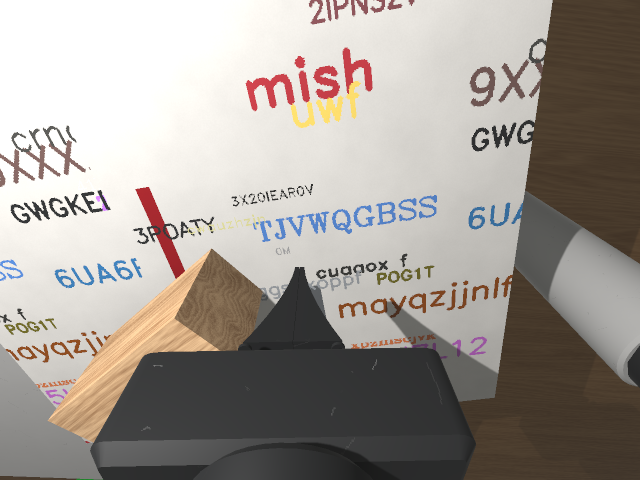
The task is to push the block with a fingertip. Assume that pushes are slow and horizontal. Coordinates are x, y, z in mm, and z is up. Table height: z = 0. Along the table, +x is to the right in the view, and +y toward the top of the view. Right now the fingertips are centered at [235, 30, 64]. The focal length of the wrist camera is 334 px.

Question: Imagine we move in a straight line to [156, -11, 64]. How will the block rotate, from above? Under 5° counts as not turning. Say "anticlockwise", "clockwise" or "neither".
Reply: anticlockwise
